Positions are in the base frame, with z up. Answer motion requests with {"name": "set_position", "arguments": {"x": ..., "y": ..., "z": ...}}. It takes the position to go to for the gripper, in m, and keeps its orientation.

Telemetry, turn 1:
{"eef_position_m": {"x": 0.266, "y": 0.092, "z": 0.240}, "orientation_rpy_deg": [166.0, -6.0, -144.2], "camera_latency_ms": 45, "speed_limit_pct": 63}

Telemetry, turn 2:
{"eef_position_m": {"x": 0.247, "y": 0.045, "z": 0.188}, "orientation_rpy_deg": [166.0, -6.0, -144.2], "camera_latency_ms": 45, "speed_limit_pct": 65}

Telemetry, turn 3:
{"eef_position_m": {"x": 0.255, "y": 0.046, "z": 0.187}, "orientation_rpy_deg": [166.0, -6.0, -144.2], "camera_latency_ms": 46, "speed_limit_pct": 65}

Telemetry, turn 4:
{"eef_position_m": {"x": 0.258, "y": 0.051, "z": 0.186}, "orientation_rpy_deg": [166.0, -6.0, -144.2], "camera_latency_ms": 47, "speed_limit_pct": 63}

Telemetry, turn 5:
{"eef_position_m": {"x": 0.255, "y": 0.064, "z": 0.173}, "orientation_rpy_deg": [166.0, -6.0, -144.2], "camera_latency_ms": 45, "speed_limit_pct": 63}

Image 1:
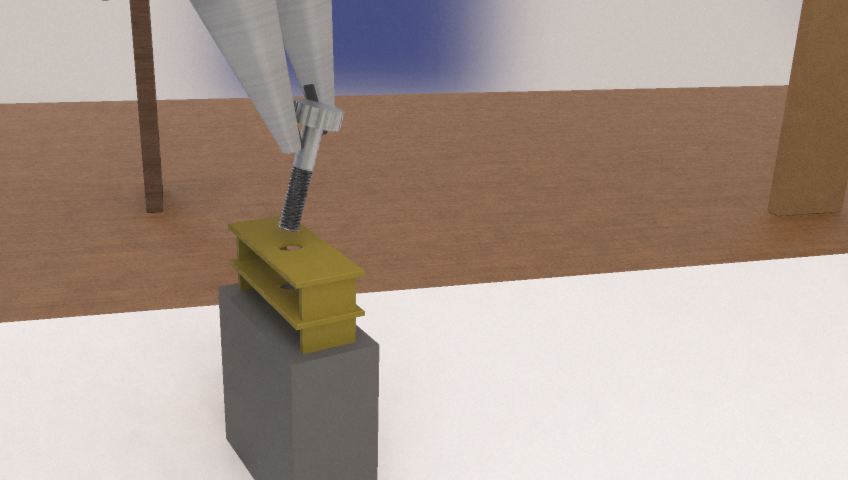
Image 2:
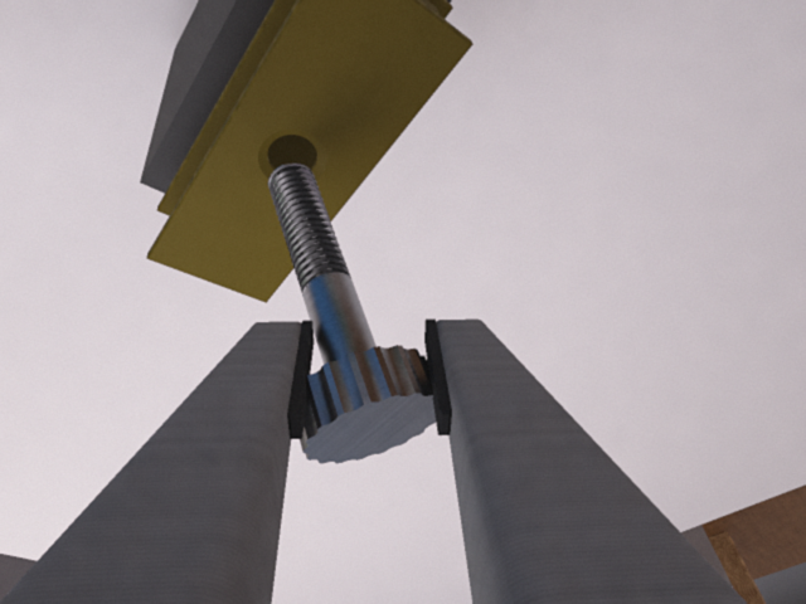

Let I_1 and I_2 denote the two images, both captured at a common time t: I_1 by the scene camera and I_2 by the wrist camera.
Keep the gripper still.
{"name": "set_position", "arguments": {"x": 0.255, "y": 0.064, "z": 0.173}}
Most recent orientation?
[166.0, -6.0, -144.2]
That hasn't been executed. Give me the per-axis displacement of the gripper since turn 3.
{"x": 0.000, "y": 0.018, "z": -0.014}
